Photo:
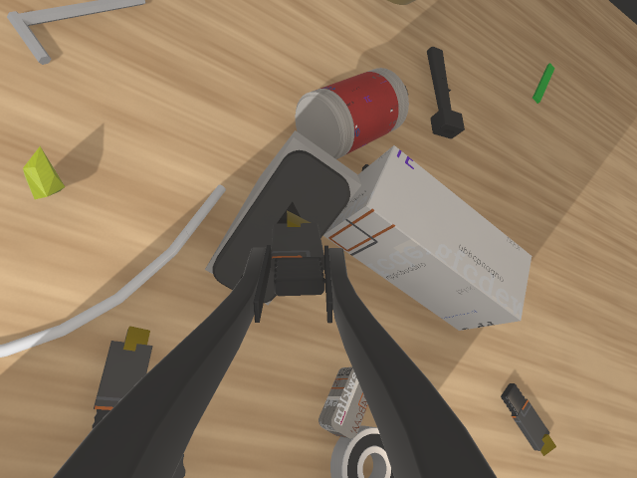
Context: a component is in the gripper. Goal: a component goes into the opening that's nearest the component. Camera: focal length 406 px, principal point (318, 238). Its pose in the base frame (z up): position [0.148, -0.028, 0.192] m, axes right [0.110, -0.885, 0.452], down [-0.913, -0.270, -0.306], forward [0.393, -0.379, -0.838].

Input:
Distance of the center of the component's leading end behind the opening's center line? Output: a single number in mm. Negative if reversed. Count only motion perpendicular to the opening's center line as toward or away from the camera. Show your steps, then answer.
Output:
Tip at (295, 222), opening at (291, 216)
Gap along the axis ≈ 27.2 mm
Pushed straight in, it lands at (297, 198)
Its miss has a component of 19.3 px toward the viewer
Scale that way ≈ 2.19 px/mm
Offset = 19.3 / 2.19 = 8.8 mm
Answer: -8.8
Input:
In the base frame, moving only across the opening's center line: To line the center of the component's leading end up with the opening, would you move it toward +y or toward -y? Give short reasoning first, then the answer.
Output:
Move to the right ≈ -1.7 mm, along [0.03, -0.93, 0.36]
Move away from the viewer ≈ 8.8 mm, along [-0.68, -0.28, -0.68]
y: -1.7 × -0.93 + 8.8 × -0.28 = -0.9 mm
Answer: -y
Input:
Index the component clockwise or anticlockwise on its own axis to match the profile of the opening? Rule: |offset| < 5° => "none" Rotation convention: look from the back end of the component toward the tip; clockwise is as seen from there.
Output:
clockwise
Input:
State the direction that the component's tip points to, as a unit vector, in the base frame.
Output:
[0.73, -0.16, -0.66]
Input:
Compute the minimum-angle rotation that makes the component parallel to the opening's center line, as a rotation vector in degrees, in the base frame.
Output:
[-3, -1, -3]
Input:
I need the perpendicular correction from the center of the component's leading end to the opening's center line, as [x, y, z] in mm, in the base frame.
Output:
[-6.0, -0.9, -6.6]
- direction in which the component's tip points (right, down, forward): [-0.08, -0.43, 0.90]
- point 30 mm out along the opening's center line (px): (287, 247)
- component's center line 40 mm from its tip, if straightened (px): (289, 278)
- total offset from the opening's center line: 9.0 mm
